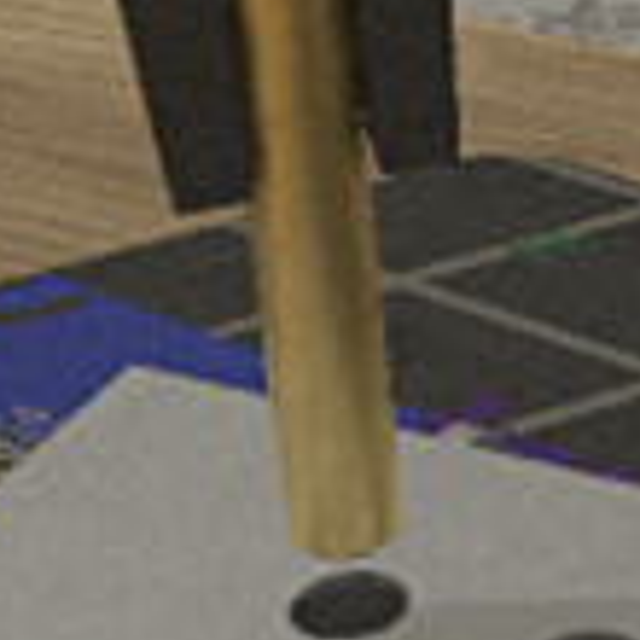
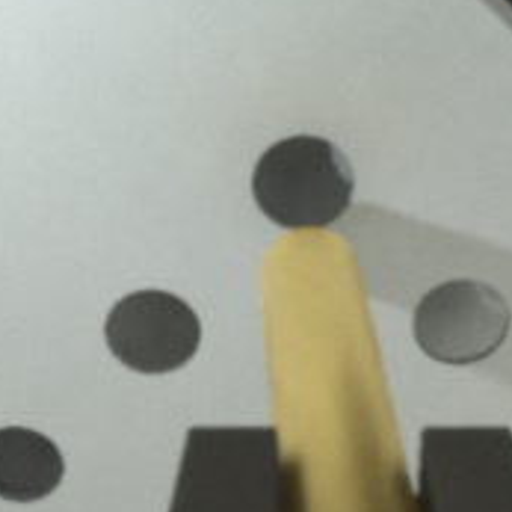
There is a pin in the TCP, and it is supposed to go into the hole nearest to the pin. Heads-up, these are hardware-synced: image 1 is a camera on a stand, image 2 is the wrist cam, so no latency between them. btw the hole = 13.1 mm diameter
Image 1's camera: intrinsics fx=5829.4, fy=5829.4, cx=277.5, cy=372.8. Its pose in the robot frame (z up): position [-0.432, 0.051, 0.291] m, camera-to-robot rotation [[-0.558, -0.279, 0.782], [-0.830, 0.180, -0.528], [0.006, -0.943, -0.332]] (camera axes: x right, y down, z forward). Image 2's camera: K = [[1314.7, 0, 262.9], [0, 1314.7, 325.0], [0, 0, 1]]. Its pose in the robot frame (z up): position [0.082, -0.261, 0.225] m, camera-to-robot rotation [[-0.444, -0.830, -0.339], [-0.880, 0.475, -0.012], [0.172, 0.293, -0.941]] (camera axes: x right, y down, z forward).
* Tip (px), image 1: (345, 536)
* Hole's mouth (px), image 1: (349, 605)
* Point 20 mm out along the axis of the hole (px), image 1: (323, 446)
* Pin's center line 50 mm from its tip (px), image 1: (299, 114)
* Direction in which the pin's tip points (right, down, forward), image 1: [0.10, 0.85, 0.51]
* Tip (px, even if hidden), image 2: (307, 269)
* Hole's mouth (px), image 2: (303, 184)
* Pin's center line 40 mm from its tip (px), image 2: (337, 453)
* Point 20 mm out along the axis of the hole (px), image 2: (307, 250)
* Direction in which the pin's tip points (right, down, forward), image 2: [-0.04, -0.47, 0.88]
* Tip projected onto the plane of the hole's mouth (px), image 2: (304, 227)
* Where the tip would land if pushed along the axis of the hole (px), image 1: (361, 635)
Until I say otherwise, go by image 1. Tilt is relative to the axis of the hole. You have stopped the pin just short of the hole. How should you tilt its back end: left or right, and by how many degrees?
Left, 2°
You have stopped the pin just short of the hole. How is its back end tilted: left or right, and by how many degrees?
Right, 2°
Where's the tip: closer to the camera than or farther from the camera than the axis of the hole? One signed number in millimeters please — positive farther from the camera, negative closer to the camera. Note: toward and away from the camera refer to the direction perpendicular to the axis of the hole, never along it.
-6
